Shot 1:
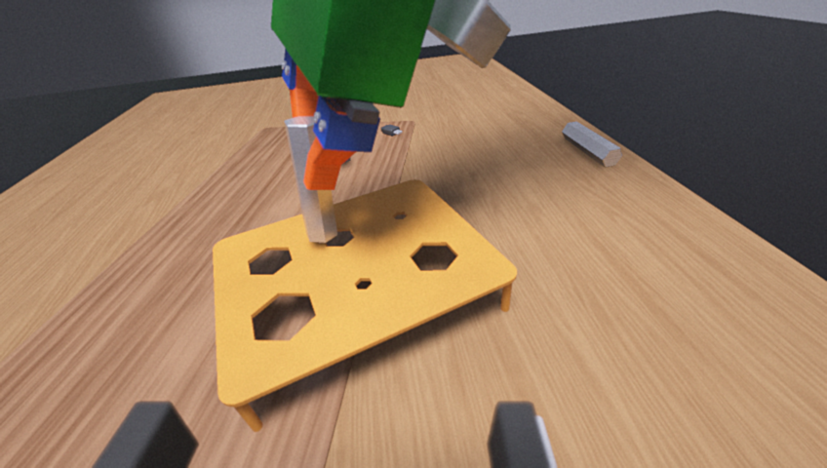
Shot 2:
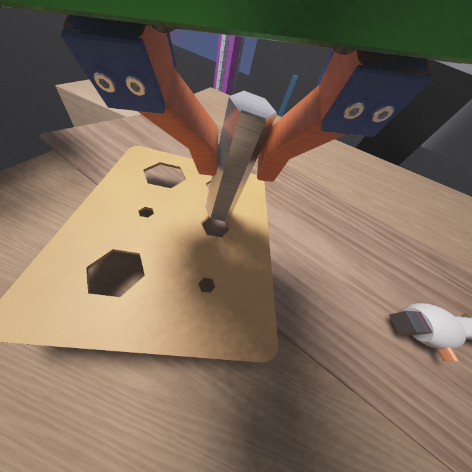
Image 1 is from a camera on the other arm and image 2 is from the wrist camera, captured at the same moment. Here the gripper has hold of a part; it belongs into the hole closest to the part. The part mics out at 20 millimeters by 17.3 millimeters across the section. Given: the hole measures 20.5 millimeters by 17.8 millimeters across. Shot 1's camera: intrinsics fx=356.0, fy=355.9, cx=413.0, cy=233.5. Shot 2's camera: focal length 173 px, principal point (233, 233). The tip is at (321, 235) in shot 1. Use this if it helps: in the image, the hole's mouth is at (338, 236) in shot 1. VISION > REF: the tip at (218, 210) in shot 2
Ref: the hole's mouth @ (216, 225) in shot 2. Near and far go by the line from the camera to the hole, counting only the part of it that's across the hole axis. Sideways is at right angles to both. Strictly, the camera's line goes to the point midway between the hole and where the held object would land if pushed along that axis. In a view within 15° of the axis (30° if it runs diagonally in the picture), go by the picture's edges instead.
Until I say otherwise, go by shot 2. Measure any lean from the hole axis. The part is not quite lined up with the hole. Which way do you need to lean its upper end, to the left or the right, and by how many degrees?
To the left, 3°

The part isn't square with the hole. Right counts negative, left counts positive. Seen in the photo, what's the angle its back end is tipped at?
-3°

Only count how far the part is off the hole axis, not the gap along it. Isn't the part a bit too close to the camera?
No

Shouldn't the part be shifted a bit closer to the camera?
Yes

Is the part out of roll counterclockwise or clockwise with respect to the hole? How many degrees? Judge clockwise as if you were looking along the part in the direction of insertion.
0 degrees

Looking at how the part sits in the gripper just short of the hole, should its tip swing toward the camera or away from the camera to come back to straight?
Its tip should swing 6° toward the camera.

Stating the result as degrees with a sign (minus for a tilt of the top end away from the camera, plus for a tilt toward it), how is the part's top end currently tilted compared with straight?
+6°
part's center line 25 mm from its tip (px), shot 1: (315, 199)
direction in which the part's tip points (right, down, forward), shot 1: [0.00, 0.84, 0.54]
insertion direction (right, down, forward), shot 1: [0.09, 0.79, 0.61]
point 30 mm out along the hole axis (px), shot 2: (223, 194)
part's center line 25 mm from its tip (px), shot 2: (226, 186)
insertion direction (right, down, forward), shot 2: [-0.23, 0.58, 0.78]
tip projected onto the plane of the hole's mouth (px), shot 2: (217, 215)
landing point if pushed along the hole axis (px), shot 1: (324, 241)

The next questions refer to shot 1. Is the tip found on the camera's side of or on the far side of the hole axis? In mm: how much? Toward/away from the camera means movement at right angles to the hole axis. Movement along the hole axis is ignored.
1.1 mm to the camera's side

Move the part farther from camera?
Yes
